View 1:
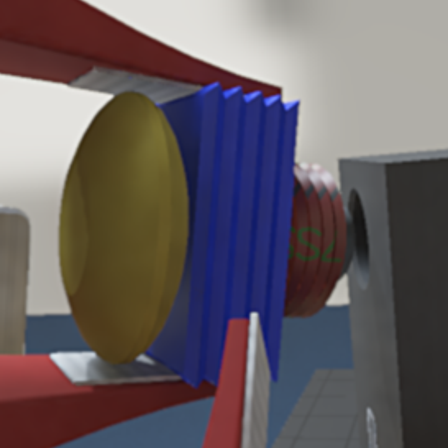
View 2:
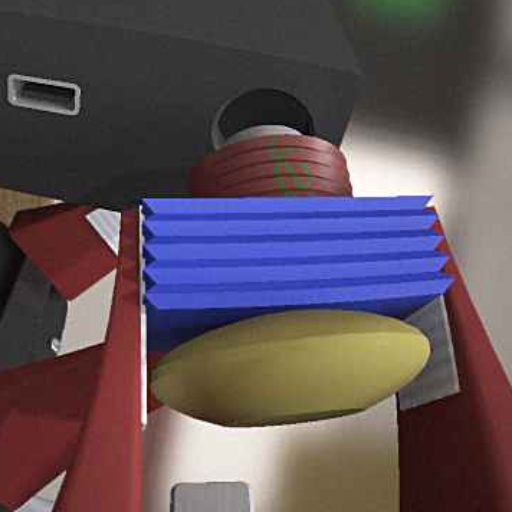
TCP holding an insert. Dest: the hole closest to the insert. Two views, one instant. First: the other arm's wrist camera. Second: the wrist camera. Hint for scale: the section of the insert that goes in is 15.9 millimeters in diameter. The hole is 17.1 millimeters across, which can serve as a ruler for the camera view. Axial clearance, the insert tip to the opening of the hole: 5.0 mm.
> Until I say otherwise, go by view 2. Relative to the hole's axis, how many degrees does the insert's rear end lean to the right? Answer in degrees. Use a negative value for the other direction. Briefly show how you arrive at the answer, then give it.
Tip at (263, 150)
30 mm back along its center line: (285, 320)
If it were straight, that would be at (266, 274)
The difference has a component of 19.5 px to the right
At about 7.12 px/mm, that's 19.5 / 7.12 = 2.7 mm
Its rear end leans asin(2.7 / 30) = 5° that way, so its tip points to the left
So: +5
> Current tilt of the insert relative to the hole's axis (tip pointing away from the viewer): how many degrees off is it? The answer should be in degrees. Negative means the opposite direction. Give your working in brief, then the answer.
If it were straight, the insert would be seen about 32° from end-on
It's seen about 58° from end-on
Its rear end leans 58 - 32 = 26° away from the viewer, so its tip points toward the viewer
So: -26
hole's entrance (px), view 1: (357, 239)
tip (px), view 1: (331, 242)
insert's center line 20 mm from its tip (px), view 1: (230, 236)
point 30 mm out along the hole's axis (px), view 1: (192, 256)
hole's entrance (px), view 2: (263, 135)
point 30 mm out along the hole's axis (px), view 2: (267, 247)
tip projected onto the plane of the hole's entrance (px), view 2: (262, 135)
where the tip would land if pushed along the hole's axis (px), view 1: (358, 240)
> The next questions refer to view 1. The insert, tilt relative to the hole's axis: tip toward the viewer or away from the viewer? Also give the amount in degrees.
25 degrees away
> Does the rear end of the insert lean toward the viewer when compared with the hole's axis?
yes
